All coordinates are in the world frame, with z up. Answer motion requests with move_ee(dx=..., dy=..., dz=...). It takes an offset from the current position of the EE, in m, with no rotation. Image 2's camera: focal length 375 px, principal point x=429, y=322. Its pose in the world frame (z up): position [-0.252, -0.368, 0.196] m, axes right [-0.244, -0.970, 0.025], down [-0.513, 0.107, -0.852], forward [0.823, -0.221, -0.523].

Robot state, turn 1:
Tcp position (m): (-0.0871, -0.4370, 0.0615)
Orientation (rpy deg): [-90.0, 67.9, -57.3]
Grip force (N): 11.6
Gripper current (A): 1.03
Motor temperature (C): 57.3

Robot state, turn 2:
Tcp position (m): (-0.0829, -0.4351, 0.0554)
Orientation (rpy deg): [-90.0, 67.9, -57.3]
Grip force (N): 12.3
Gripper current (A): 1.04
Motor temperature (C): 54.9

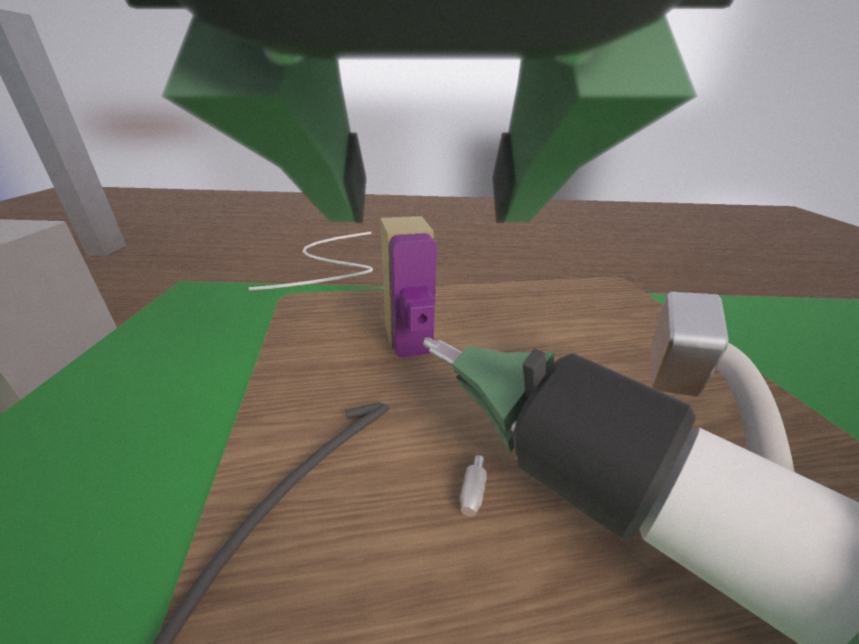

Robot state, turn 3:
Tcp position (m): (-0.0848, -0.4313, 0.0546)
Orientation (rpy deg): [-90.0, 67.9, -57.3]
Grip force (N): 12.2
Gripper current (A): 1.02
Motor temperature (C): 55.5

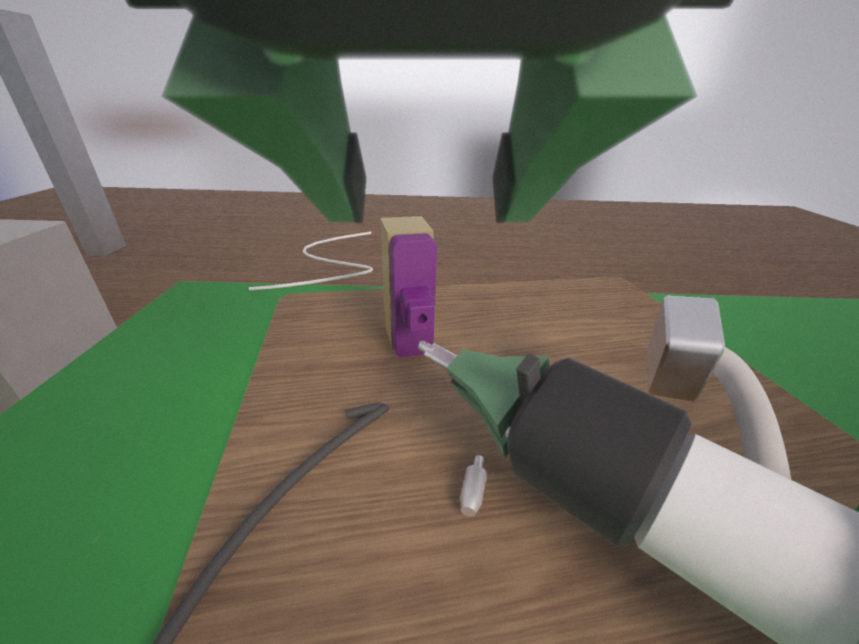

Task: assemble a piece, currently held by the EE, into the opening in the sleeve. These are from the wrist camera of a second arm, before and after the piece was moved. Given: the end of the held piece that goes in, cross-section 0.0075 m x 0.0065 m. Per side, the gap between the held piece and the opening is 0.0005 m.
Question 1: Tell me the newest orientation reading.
[-90.0, 67.9, -57.3]

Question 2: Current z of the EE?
0.0546

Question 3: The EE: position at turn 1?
(-0.0871, -0.4370, 0.0615)

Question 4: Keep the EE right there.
move_ee(dx=0.0000, dy=0.0000, dz=0.0000)
